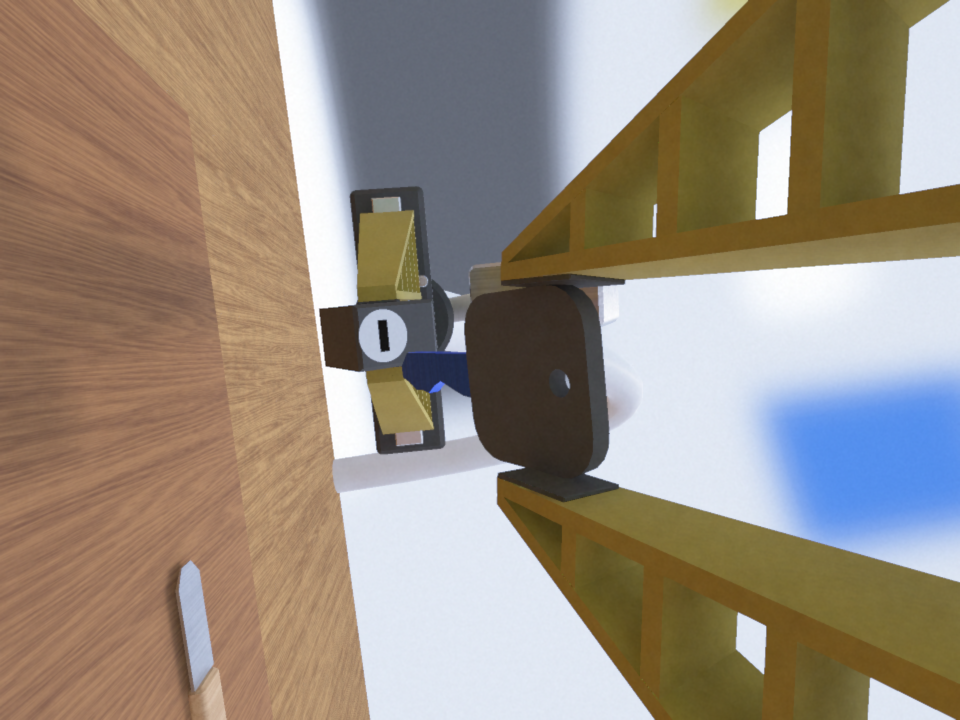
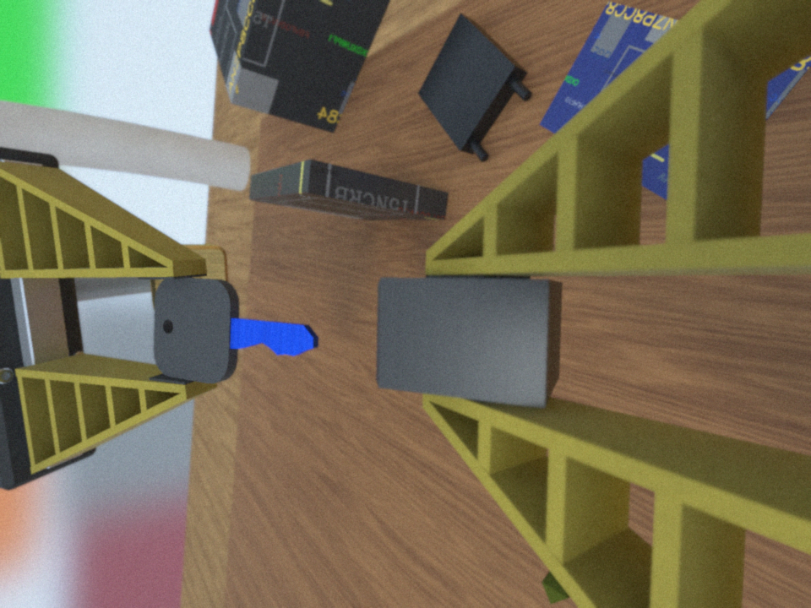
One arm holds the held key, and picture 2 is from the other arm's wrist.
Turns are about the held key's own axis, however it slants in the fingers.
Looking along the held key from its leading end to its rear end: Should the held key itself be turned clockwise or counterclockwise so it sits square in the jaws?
Counterclockwise
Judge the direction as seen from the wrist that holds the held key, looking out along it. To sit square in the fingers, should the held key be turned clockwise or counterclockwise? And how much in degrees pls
7° clockwise
